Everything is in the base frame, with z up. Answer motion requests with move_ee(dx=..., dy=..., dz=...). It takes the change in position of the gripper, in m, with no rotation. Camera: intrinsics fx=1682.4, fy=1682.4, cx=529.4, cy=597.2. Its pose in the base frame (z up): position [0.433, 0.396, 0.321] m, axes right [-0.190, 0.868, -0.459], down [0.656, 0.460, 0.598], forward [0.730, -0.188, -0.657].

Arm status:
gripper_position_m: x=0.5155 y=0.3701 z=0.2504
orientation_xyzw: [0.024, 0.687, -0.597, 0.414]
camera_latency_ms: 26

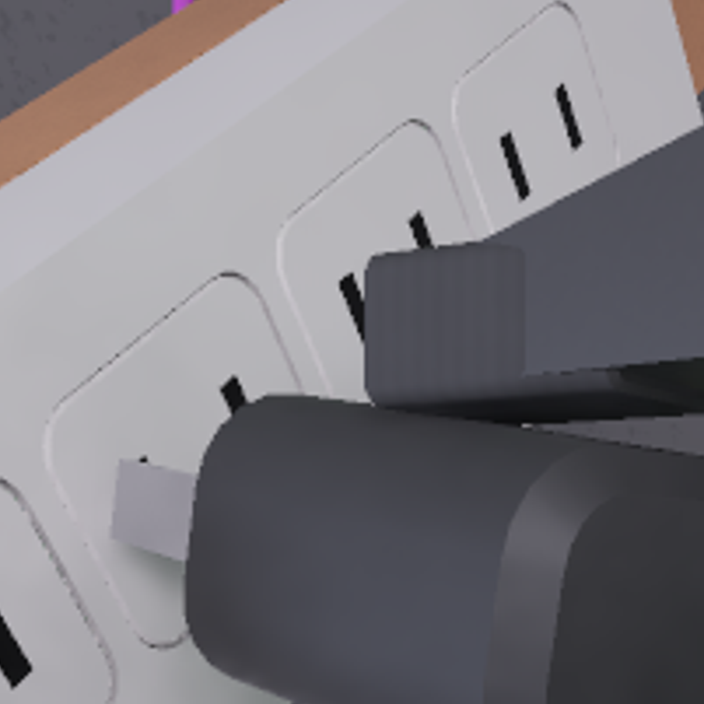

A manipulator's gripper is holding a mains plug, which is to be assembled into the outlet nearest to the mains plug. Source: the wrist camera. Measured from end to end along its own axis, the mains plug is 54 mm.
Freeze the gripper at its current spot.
move_ee(dx=0.0000, dy=0.0000, dz=0.0000)

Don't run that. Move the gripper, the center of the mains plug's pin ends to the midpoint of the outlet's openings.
move_ee(dx=0.0000, dy=-0.0024, dz=-0.0050)
